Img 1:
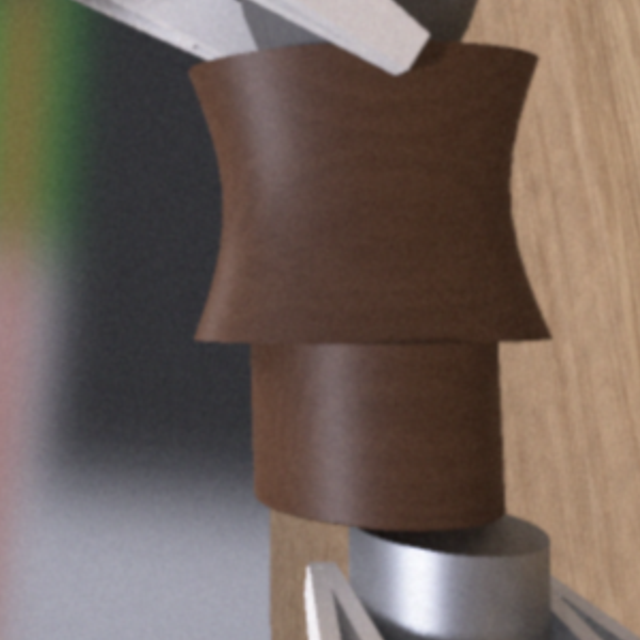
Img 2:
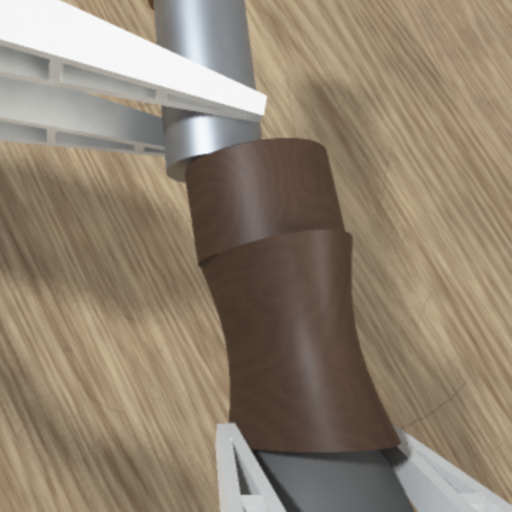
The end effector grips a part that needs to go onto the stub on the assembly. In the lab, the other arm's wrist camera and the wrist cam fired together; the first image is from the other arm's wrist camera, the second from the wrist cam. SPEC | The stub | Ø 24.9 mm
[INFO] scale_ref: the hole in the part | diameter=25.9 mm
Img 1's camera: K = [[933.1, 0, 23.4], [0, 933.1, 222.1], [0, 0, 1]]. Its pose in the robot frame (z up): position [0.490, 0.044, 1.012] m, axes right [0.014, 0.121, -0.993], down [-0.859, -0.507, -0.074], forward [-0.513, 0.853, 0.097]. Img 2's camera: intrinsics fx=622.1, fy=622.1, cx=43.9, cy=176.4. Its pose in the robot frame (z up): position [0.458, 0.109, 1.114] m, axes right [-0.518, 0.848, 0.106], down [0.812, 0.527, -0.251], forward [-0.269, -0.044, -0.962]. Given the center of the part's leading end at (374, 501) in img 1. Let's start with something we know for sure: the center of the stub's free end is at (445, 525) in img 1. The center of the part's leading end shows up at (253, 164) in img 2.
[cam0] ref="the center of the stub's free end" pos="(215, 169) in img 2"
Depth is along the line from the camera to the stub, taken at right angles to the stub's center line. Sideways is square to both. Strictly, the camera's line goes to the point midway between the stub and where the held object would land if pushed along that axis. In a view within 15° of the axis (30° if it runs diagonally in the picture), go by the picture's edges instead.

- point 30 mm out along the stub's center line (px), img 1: (444, 305)
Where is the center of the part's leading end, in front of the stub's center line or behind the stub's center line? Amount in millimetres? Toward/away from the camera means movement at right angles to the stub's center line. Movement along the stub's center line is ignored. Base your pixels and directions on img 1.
4.4 mm behind
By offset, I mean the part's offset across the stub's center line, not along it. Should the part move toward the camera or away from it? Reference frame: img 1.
toward
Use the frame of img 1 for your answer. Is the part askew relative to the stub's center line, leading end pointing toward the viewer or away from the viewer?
toward
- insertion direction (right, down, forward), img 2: [-0.01, -0.95, 0.32]
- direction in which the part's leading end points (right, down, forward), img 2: [-0.07, -0.94, 0.33]
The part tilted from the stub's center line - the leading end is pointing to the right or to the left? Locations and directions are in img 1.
right
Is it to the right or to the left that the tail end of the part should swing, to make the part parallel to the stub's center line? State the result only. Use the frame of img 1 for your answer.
right
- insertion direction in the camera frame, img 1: [0.00, 1.00, -0.01]
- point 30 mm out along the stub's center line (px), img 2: (226, 285)
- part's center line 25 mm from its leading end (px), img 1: (368, 327)
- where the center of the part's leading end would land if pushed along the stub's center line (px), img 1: (374, 509)
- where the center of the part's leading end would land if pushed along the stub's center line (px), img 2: (252, 159)
